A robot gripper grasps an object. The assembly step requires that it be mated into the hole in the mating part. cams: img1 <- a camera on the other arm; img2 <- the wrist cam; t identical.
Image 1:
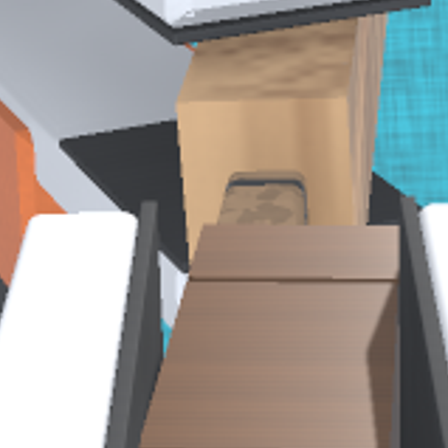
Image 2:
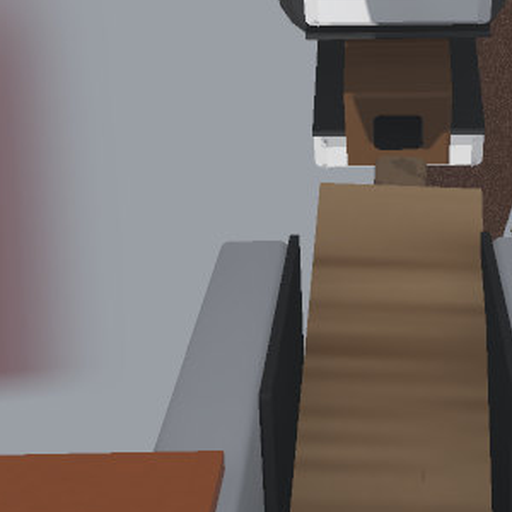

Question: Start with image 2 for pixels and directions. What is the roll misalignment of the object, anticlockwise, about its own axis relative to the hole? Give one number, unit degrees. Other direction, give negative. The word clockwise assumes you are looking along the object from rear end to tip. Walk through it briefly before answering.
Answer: Across its tip, its midline runs from (374, 171) to (425, 173)
Matched to the hole, that would run from (374, 172) to (425, 173)
So it's rolled about 2° clockwise
=> -2
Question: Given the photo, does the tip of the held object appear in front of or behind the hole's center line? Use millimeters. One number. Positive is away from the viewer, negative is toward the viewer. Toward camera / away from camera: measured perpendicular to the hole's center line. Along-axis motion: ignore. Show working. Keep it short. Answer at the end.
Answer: Image 2: tip at (400, 172), hole at (398, 132)
Image 1: tip at (259, 250), hole at (303, 311)
Let g be the gap along the axis, d the offset away from image 2's camera, and s the offset to the right in image 2
s ≈ 0.1 mm
In image 2 it looks 3.7 mm out along the axis: 0.72 g + 0.69 d = 3.7
In image 1 it looks -3.0 mm across the axis (right is positive): 0.99 d + 0.14 s = -3.0
Solving: g = 8.1 mm, d = -3.0 mm
=> -3.0
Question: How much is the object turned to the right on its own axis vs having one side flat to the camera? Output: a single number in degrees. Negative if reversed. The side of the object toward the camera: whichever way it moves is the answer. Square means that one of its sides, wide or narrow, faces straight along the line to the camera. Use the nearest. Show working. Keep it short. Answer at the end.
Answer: Across its tip, its midline runs from (374, 171) to (425, 173)
Square to the camera, that would run from (374, 172) to (425, 173)
So it's rolled about 1° to the right
=> 1
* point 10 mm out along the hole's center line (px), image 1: (315, 235)
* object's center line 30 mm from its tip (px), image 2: (391, 477)
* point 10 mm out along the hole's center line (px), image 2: (400, 211)
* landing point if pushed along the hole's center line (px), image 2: (398, 110)
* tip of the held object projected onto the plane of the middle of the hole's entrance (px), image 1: (246, 312)
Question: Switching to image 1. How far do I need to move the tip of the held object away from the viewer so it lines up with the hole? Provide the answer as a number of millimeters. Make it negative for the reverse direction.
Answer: -0.6
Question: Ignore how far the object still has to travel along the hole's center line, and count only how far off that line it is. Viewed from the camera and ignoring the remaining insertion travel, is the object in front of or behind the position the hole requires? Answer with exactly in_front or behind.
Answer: behind
